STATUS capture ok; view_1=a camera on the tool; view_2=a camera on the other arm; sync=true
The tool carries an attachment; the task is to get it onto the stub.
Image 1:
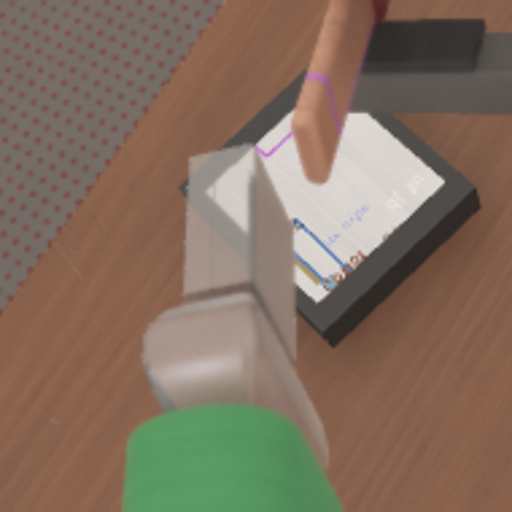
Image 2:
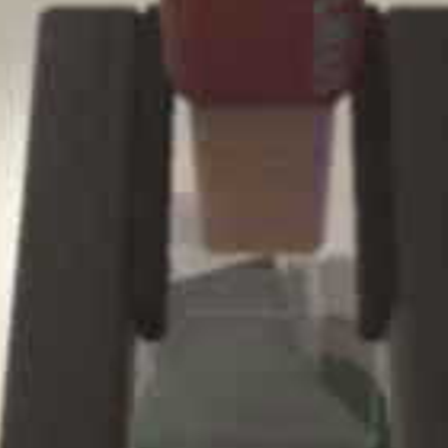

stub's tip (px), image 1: (308, 155)
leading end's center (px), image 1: (243, 193)
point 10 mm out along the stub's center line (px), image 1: (291, 211)
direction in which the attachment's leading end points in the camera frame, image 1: [-0.01, -0.75, 0.66]
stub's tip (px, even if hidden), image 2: (262, 239)
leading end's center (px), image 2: (223, 227)
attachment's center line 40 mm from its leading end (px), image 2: (261, 429)
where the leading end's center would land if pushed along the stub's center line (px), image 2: (221, 184)
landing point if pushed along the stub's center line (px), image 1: (264, 133)
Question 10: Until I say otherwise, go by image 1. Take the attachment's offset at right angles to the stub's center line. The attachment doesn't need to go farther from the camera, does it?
Yes, it does.
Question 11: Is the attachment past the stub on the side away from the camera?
No
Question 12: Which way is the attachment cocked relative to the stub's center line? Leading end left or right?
left
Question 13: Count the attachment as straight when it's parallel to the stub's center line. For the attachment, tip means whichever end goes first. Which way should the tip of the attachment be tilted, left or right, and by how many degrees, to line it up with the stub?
Right, 14 degrees
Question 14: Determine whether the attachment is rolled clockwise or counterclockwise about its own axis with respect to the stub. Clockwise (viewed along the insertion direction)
counterclockwise
